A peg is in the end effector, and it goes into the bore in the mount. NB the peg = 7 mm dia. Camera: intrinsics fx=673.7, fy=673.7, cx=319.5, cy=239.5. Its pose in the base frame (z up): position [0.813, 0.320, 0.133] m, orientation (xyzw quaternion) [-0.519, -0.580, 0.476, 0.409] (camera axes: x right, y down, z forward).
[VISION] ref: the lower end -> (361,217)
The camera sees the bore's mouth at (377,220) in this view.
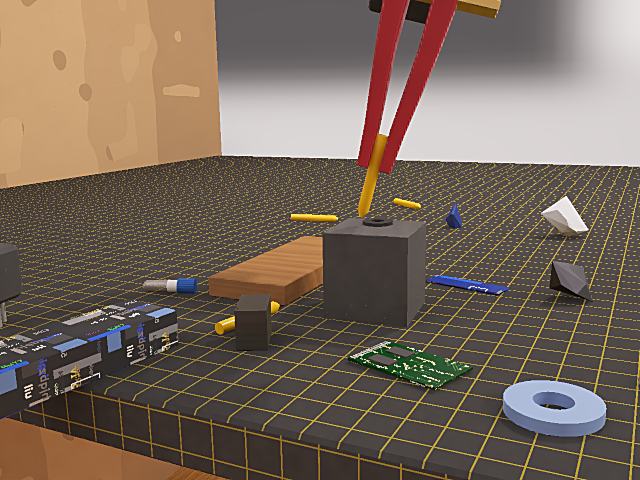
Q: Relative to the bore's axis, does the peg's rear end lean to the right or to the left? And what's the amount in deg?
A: 14 degrees right
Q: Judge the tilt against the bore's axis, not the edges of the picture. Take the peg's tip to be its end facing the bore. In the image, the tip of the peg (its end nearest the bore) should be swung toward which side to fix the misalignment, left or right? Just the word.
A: right
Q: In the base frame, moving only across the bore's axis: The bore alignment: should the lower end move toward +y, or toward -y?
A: +y
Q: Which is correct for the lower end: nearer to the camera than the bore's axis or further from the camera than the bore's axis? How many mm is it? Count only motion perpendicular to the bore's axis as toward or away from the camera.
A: Unclear from this view: somewhere between 13.0 mm nearer and 2.0 mm further. A closer look or another angle would help.
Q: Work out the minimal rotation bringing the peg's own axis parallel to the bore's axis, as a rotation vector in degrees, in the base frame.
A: [15, -4, 0]
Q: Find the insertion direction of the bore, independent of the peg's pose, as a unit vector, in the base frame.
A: [0.00, 0.00, -1.00]
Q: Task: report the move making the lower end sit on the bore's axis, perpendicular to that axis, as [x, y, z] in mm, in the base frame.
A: [-4.9, 9.9, 0.0]
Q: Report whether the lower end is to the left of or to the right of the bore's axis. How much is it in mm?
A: 10.1 mm left
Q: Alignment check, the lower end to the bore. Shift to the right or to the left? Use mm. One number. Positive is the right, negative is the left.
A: 10.1
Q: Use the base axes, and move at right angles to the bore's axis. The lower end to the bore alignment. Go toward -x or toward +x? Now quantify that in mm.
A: Can't tell exactly from this view: probably between 13.0 mm -x and 1.0 mm +x. I'd look again from closer, or from another side.
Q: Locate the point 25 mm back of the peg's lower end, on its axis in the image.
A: (371,178)
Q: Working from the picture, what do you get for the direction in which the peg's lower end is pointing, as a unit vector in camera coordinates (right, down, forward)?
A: [-0.23, 0.92, 0.31]
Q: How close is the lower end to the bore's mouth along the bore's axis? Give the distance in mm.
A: 3.2 mm
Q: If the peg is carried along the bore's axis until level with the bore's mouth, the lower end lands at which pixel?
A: (361,222)
